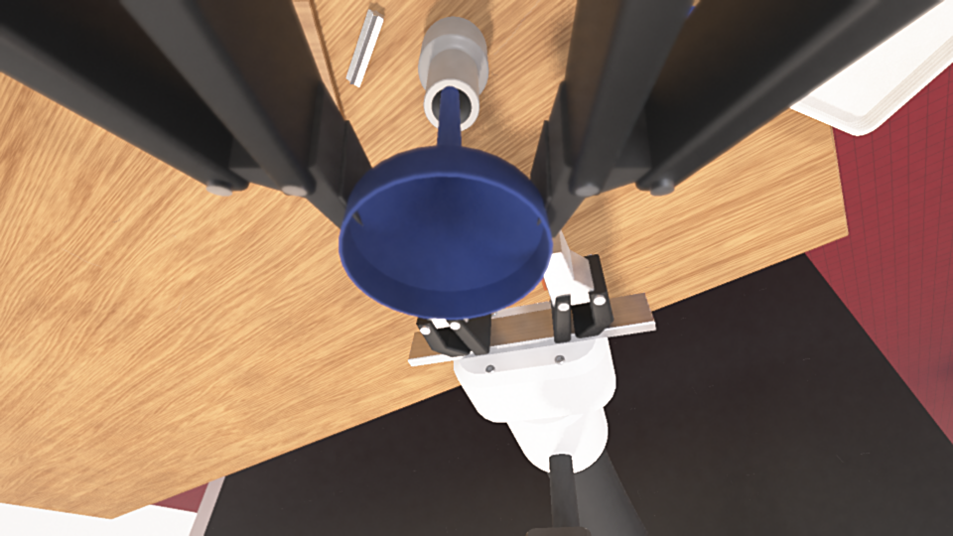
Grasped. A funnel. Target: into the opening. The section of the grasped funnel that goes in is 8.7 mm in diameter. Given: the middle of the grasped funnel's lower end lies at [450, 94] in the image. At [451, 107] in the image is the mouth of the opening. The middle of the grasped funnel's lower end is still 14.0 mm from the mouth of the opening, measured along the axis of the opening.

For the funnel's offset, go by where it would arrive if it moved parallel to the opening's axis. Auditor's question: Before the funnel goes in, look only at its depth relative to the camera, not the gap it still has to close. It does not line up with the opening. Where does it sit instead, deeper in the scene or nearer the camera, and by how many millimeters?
Nearer the camera, 12 mm

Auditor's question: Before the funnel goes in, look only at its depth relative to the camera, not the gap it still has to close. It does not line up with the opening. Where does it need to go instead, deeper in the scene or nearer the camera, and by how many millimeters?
Deeper in the scene, 12 mm
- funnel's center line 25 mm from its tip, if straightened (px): [447, 127]
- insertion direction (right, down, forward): [-0.01, -0.74, 0.68]
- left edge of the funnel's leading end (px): [440, 93]
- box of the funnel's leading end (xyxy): [440, 85, 459, 103]

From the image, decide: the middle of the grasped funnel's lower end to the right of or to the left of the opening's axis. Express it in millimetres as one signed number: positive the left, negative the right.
1
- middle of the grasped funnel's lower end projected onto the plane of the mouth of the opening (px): [450, 78]
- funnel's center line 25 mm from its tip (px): [449, 129]

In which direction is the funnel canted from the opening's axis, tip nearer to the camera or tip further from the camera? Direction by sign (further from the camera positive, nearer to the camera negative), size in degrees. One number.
-1.2

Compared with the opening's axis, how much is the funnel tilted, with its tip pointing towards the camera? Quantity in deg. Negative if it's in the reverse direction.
1.2

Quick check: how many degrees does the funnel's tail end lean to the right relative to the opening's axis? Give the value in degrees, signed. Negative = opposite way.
1.3

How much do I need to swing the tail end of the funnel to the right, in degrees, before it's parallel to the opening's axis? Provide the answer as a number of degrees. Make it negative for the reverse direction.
-1.3
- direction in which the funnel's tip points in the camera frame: [-0.03, -0.75, 0.66]
